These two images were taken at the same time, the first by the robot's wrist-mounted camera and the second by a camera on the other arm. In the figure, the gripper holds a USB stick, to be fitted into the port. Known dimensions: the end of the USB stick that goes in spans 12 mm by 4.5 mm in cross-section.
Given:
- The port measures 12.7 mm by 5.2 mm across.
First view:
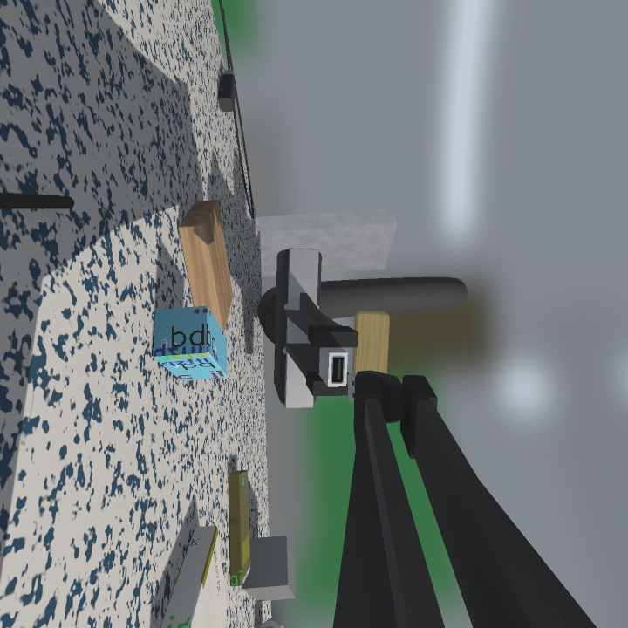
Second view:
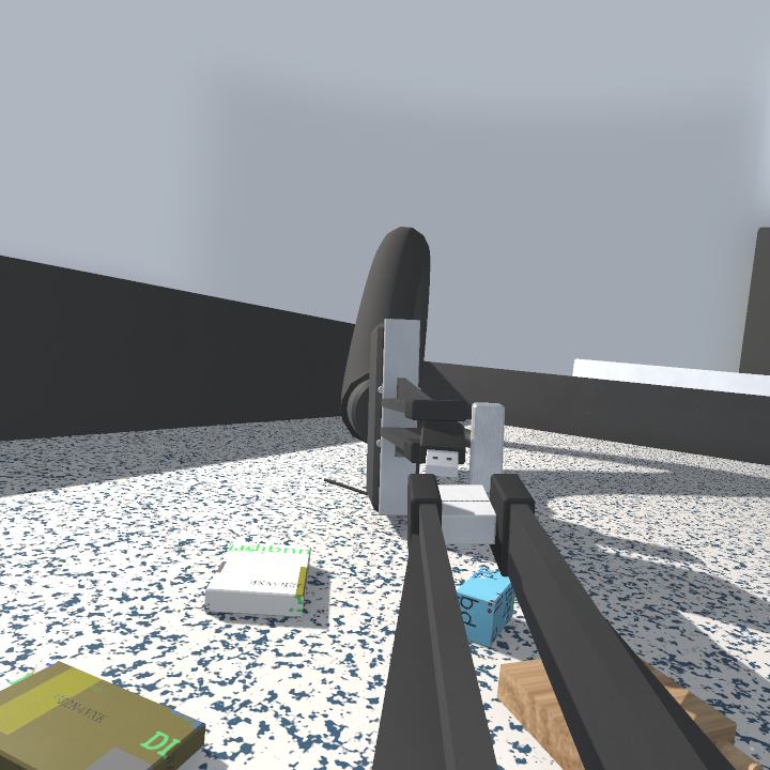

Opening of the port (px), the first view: (337, 369)
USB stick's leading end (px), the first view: (352, 387)
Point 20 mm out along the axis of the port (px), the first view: (348, 380)
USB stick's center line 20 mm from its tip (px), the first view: (374, 394)
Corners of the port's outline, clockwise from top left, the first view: (333, 356), (343, 356), (342, 382), (332, 382)
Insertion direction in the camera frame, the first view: [-0.17, -0.11, 0.98]
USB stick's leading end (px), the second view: (441, 471)
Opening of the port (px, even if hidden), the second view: (456, 498)
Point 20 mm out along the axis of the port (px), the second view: (449, 476)
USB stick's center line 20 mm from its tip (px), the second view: (442, 445)
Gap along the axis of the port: 19.8 mm
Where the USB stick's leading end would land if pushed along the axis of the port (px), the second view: (447, 492)
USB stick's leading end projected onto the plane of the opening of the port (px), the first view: (341, 376)
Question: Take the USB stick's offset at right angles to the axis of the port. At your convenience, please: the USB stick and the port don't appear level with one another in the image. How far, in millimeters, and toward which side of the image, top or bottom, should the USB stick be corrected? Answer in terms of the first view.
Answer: Toward the top, 3.2 mm
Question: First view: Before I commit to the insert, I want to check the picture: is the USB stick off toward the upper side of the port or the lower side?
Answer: It's off toward the lower side in the picture.
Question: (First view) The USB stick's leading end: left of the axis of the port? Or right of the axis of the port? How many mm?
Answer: 2.0 mm right
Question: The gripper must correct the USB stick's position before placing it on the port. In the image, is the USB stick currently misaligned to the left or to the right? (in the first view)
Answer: To the right
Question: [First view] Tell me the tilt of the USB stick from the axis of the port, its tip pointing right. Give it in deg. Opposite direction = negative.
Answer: -11.6
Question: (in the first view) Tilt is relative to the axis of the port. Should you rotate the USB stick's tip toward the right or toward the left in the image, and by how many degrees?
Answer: Toward the right, 11.6°
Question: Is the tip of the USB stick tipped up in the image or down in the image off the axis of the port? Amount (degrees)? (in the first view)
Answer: 6.0 deg down
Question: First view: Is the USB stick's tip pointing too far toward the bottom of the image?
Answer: Yes
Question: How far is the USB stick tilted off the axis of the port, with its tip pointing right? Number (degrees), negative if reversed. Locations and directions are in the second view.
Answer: -9.6
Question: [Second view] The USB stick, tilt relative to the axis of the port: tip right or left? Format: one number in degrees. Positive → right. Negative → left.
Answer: -9.6
